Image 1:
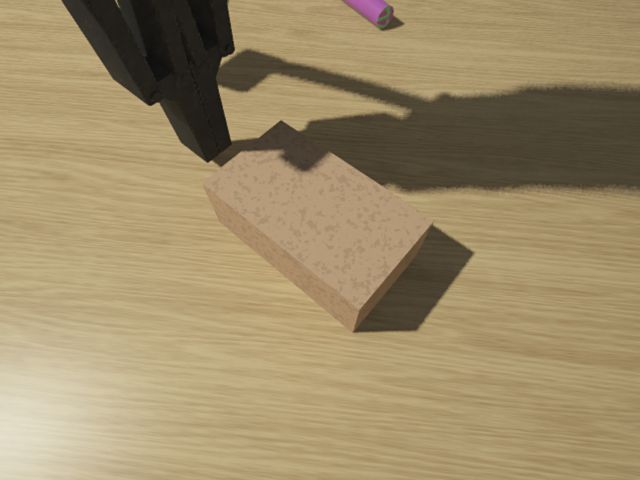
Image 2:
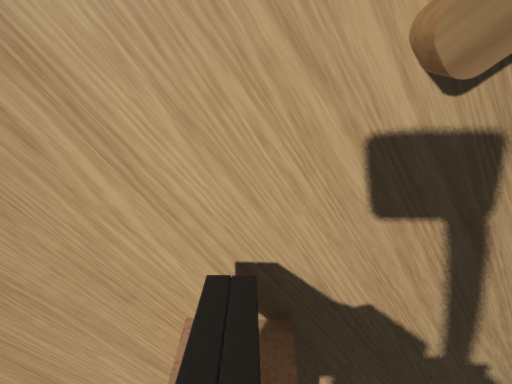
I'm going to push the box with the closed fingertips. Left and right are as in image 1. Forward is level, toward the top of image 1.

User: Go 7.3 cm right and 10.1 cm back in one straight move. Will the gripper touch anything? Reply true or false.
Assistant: true
